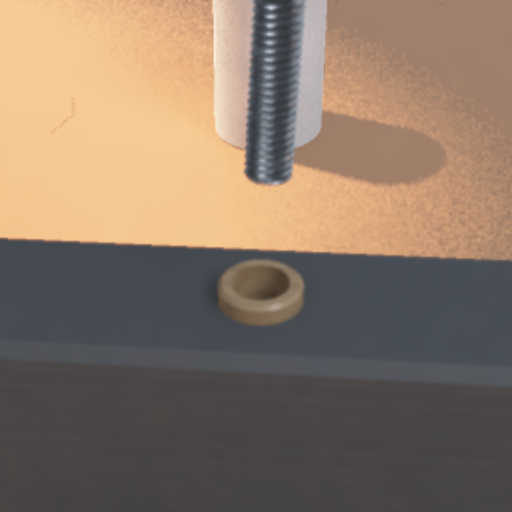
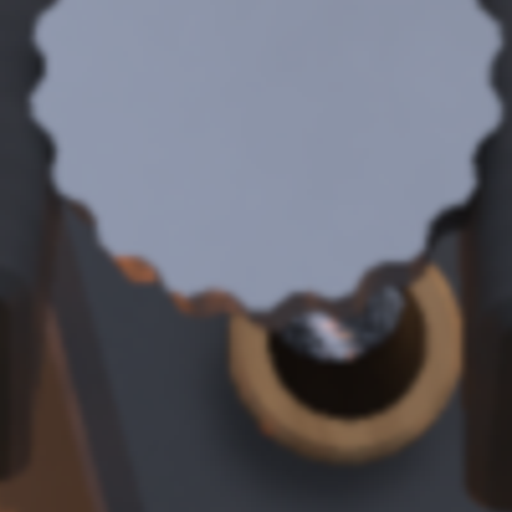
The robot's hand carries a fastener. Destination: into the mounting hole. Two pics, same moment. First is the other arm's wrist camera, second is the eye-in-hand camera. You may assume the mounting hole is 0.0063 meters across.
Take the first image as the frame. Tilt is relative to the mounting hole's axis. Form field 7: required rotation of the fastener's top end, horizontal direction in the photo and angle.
Left, 3°
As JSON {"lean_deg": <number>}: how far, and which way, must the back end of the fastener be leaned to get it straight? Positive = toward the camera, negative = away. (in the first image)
{"lean_deg": 6}
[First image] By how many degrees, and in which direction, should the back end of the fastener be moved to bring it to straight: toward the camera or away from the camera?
6°, toward the camera
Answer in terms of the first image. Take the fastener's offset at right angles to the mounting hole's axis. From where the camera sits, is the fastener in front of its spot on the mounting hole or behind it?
behind
